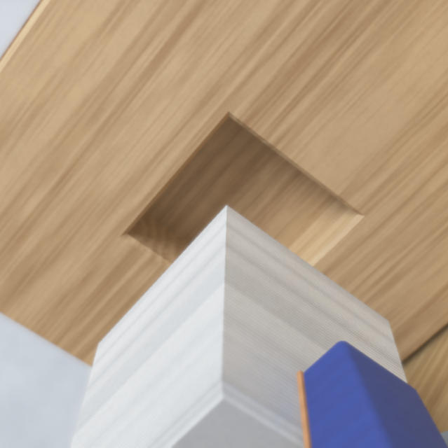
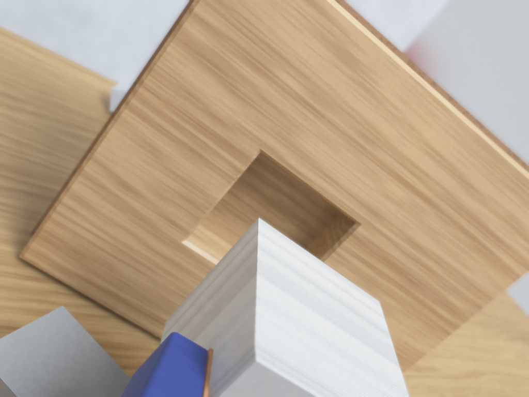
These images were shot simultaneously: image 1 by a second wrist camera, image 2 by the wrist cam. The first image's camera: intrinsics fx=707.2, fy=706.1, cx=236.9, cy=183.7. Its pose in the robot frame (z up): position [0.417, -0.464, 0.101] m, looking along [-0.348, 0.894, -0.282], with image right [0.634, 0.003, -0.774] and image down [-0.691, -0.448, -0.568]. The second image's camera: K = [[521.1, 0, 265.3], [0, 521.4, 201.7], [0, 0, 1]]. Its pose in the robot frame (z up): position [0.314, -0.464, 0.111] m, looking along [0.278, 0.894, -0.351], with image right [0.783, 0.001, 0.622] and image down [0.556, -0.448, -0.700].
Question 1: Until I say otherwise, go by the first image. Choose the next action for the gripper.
It's lined up and straight, so push it straight in.
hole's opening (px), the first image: (241, 226)
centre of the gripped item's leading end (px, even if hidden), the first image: (242, 327)
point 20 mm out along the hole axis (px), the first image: (241, 281)
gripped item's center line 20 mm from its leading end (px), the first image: (242, 417)
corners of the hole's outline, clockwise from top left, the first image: (229, 118), (358, 216), (251, 320), (126, 236)
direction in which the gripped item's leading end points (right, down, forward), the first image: [0.00, -0.45, 0.89]
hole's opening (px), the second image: (270, 233)
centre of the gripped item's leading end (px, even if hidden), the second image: (271, 307)
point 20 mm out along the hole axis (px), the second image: (271, 273)
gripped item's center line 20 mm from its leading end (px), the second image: (272, 374)
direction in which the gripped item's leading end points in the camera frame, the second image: [0.00, -0.45, 0.89]
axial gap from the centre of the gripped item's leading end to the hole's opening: 33 mm
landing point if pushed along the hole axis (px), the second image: (270, 233)
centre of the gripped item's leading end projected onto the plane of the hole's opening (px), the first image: (241, 226)
